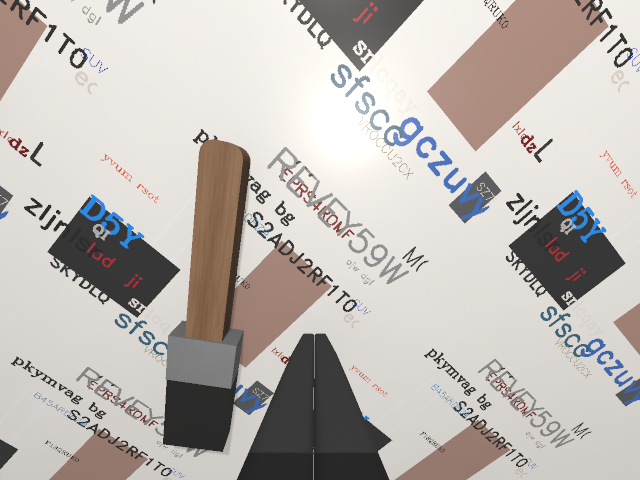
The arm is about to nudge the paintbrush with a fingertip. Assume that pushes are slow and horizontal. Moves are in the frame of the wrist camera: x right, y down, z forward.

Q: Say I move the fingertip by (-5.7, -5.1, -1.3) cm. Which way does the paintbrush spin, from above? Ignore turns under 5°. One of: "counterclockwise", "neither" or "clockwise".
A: counterclockwise
